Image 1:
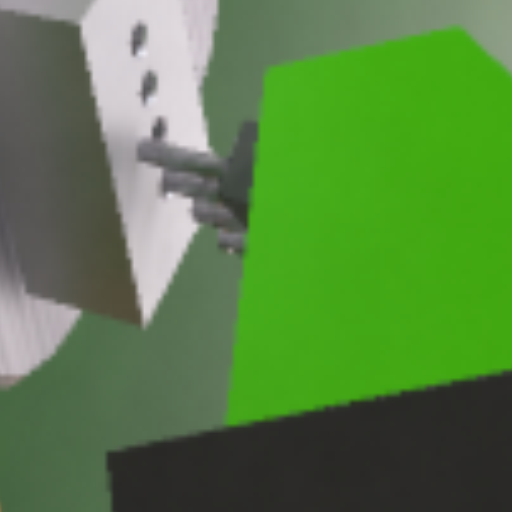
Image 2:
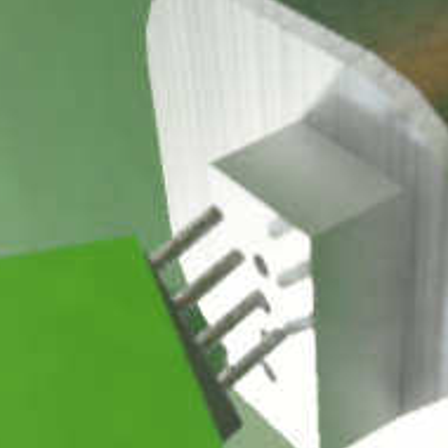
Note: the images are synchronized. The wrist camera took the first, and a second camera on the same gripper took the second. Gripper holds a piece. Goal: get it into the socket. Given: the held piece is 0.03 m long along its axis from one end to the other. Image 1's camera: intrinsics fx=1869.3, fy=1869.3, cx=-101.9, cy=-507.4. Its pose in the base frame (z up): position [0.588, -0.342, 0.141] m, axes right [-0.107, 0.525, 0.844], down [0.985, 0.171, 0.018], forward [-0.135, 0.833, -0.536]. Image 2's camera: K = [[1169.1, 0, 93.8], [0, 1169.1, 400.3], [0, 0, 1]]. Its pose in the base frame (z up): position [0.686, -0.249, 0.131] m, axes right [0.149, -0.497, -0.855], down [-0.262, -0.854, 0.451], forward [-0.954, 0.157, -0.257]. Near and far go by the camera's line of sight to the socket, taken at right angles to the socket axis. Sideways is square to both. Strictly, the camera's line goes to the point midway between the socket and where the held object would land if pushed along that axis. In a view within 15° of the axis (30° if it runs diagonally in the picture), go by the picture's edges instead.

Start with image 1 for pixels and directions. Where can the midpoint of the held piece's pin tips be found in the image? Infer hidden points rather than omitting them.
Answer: [184, 195]
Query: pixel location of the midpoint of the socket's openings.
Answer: [153, 112]
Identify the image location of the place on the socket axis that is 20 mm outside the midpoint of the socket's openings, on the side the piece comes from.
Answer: [500, 187]
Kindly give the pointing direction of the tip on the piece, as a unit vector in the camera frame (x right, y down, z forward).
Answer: [-0.72, 0.04, 0.70]
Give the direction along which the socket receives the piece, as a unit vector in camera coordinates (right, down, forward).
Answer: [-0.84, -0.02, 0.54]
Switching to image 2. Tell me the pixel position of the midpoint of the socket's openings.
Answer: [265, 321]
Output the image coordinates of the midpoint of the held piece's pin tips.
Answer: [250, 274]
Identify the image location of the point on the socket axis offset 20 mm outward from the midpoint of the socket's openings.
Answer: [29, 446]
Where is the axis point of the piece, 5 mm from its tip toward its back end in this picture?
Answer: [199, 317]
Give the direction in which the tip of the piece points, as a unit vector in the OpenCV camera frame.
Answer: [0.73, -0.63, 0.27]
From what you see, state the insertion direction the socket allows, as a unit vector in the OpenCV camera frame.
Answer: [0.85, -0.45, 0.26]
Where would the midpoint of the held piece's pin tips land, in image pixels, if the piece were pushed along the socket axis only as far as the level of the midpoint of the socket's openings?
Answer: [264, 267]
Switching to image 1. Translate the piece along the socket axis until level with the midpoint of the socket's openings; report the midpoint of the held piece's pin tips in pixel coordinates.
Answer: [165, 190]
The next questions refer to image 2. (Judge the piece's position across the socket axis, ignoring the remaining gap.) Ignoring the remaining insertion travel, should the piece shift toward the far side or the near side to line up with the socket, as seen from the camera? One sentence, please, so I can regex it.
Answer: It should shift toward the far side.
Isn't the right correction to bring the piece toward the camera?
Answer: No
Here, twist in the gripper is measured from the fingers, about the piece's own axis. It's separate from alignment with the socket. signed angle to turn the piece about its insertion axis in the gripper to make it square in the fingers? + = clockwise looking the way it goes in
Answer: +22°
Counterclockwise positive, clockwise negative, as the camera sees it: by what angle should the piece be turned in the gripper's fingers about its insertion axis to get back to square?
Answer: -22°
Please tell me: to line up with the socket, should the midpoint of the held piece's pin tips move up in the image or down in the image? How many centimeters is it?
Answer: 0.4 cm down
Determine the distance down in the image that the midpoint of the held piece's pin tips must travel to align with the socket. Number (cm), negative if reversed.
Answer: +0.4
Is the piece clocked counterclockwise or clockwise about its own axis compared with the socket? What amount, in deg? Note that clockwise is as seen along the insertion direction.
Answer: 22 deg counterclockwise
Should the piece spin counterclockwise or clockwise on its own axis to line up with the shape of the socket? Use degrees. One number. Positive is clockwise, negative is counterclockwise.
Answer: +22
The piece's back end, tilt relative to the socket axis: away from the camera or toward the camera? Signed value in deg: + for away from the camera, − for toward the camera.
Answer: -1
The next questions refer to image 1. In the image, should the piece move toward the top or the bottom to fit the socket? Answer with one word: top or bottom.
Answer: top
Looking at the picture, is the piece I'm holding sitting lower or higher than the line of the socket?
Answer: lower
